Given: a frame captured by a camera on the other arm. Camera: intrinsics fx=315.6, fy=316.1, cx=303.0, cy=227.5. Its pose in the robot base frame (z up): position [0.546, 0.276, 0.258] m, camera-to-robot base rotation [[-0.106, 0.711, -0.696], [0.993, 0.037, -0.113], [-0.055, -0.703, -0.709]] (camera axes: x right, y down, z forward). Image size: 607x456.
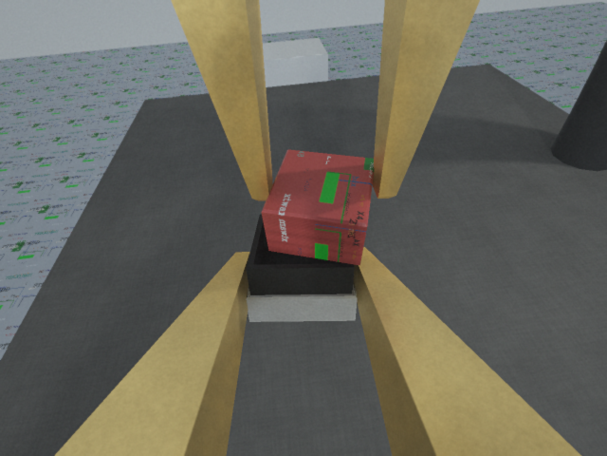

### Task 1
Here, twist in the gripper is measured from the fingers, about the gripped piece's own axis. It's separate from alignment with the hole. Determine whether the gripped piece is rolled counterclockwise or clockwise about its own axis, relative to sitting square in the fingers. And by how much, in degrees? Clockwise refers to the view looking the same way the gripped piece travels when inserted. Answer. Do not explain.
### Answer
Clockwise, 12.4 degrees
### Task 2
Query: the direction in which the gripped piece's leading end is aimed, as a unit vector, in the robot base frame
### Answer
[-0.07, -0.03, -1.00]
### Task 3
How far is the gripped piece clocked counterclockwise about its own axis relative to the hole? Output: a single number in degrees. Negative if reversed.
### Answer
-12.4
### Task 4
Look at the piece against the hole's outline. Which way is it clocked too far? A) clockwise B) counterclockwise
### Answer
A
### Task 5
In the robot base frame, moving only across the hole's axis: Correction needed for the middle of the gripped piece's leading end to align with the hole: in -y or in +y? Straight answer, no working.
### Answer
-y
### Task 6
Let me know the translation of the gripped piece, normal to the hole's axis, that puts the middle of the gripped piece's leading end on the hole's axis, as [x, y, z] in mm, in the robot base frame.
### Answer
[0.2, -7.7, 0.0]
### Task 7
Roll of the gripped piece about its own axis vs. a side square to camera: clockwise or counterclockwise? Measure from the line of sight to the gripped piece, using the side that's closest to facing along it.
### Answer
Clockwise
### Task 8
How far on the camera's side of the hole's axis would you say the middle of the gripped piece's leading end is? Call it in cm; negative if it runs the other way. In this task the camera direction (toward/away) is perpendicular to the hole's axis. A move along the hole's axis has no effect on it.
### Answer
+0.07
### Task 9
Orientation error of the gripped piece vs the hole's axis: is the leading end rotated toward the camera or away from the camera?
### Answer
Away
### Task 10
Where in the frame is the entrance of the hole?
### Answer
[300, 237]
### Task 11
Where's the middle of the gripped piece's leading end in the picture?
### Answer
[321, 224]
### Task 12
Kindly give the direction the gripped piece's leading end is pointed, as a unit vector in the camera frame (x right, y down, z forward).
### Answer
[0.04, 0.65, 0.76]
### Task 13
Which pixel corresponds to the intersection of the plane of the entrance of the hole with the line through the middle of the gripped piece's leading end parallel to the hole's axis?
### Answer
[321, 237]
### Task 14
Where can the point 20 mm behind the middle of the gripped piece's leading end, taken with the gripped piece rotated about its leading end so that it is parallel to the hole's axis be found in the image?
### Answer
[321, 172]
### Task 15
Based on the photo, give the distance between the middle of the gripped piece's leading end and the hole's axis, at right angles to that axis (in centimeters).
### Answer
0.77 cm
